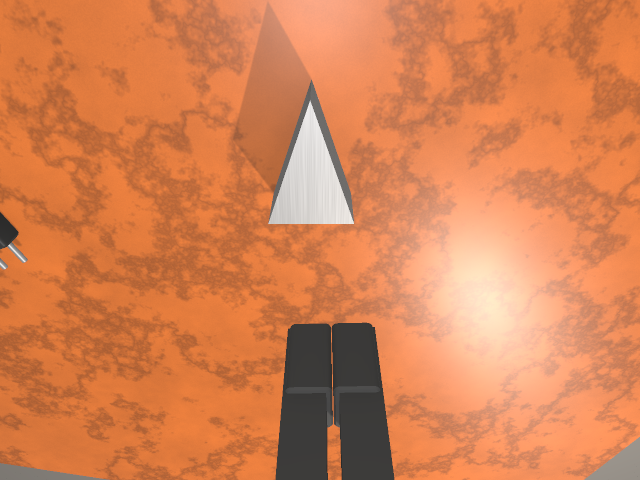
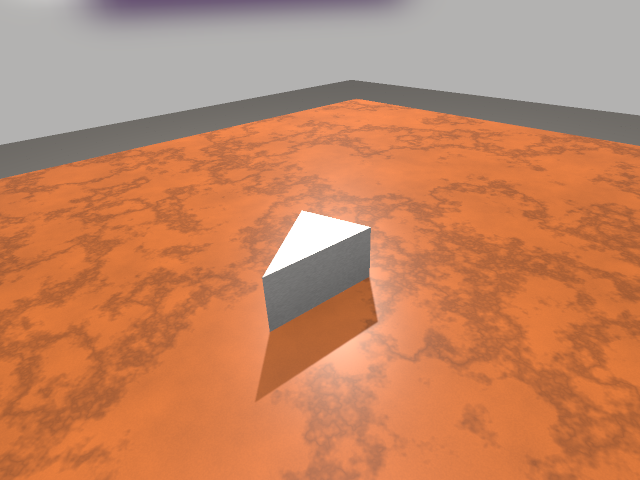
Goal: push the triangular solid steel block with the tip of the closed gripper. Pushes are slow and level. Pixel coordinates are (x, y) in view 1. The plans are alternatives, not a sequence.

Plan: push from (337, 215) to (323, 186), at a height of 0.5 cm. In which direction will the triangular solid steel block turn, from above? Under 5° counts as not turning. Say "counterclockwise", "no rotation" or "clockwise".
no rotation

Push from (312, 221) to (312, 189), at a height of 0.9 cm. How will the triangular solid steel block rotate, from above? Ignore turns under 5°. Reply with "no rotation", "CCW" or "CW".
no rotation

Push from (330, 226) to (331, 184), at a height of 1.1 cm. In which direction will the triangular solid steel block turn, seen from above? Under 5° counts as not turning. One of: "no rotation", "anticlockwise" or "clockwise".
anticlockwise

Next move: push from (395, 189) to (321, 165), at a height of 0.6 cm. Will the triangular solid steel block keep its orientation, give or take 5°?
No.

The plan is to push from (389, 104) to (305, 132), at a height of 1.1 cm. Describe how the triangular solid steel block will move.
It slides, and turns counterclockwise by about 30° (seen from above).

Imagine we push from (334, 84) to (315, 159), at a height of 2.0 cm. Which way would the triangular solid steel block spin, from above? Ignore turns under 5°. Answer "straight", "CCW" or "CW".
CCW

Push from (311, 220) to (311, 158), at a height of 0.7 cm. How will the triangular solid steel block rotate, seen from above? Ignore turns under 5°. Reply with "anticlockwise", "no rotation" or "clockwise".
no rotation

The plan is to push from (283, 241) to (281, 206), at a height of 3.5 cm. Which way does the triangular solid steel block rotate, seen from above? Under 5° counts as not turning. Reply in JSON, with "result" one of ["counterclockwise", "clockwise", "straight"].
{"result": "clockwise"}

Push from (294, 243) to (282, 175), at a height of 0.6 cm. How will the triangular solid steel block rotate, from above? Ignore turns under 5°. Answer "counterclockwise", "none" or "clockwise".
clockwise

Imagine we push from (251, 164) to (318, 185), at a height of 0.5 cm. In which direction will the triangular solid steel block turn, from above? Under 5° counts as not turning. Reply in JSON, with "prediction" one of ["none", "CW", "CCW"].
{"prediction": "CCW"}
